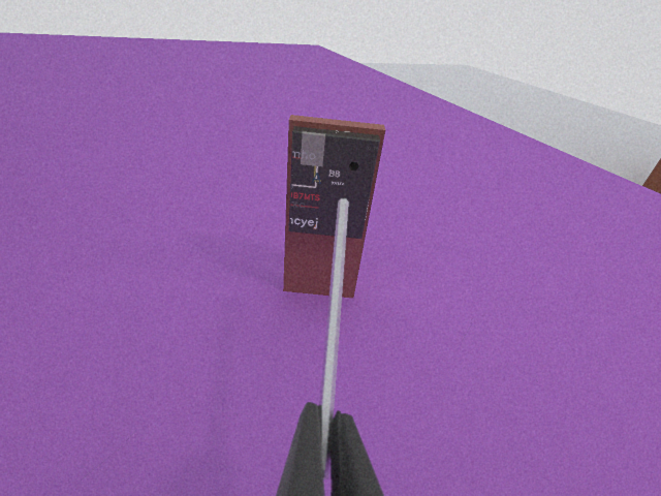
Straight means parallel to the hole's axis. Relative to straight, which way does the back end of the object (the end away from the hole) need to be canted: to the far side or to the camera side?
Camera side
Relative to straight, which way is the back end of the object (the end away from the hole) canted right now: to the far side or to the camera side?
Far side
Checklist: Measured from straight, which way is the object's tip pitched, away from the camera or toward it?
The tip is pitched 19° toward the camera.
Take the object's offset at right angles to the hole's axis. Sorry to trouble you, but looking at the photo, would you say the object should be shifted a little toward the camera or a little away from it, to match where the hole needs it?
toward
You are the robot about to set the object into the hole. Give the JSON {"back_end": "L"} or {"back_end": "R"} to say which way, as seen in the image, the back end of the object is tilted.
{"back_end": "L"}
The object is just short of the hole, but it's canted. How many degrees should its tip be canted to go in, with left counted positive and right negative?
+4°
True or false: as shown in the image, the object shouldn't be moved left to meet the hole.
True
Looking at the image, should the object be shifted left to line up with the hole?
No
